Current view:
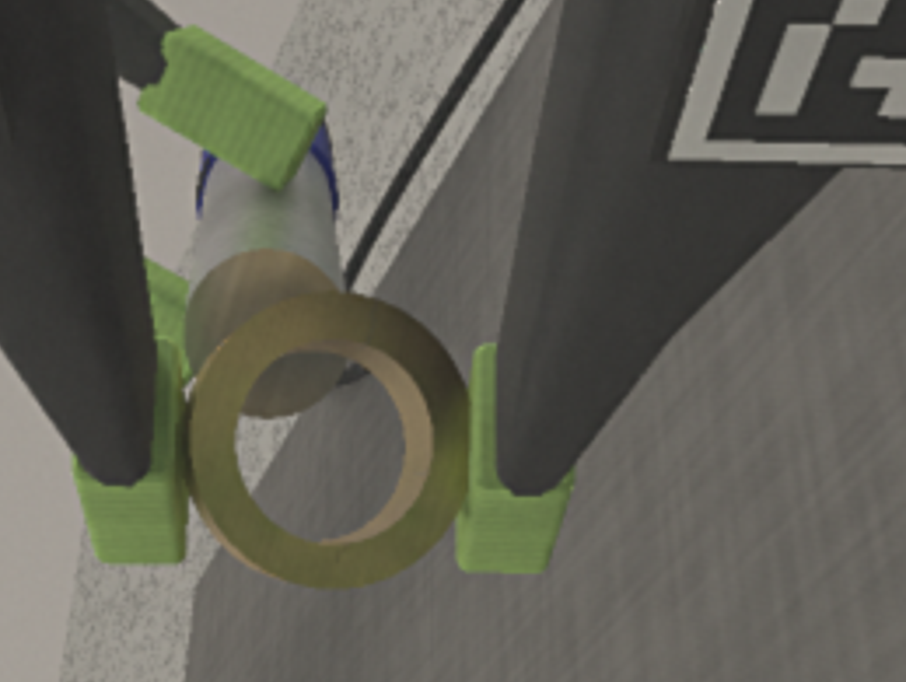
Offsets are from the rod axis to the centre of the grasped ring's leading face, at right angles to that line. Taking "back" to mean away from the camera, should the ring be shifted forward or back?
forward
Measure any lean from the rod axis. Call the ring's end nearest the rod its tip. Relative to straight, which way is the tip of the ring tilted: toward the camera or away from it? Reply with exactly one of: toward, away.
away
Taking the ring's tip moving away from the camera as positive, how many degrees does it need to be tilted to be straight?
-20°
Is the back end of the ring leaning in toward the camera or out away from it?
toward
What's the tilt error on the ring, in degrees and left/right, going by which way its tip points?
9° left
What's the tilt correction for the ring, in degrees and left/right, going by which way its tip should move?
9° right
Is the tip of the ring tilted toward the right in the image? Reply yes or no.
no
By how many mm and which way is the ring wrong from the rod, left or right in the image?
3.8 mm right
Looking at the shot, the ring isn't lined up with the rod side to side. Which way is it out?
Right
